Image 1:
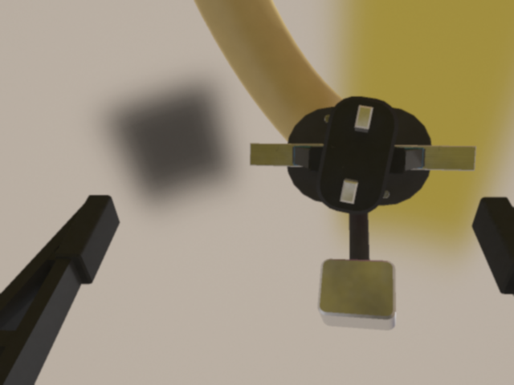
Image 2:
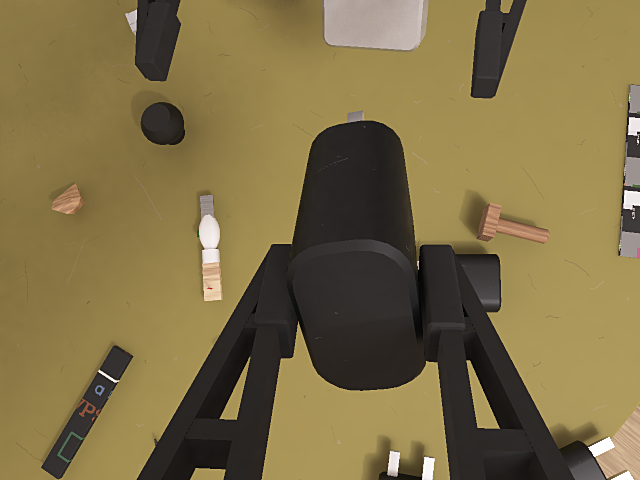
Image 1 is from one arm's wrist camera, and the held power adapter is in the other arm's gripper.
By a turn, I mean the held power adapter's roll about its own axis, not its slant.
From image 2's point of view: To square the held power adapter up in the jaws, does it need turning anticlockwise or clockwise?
clockwise
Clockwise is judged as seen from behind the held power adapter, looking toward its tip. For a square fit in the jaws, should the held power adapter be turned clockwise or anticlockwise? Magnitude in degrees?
clockwise, 9.1 degrees
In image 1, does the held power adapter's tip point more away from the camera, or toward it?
toward
